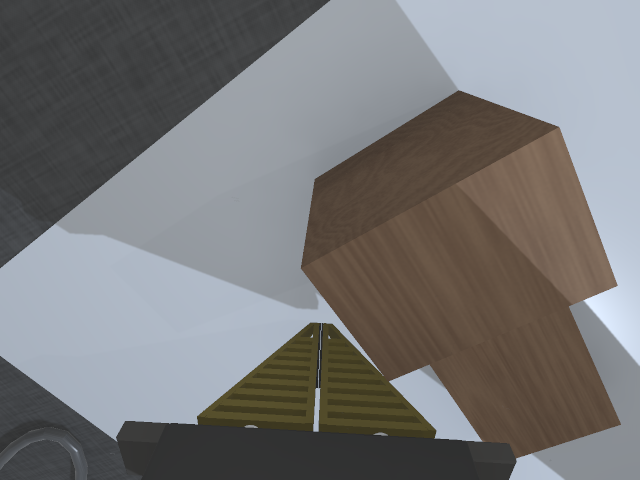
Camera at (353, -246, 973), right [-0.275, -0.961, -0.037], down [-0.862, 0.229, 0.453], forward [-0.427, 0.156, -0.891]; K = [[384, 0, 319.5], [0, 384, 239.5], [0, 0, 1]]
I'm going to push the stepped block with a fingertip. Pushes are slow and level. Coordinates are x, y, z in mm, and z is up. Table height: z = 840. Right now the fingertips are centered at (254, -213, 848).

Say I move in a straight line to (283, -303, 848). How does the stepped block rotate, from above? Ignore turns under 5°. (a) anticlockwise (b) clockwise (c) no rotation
b
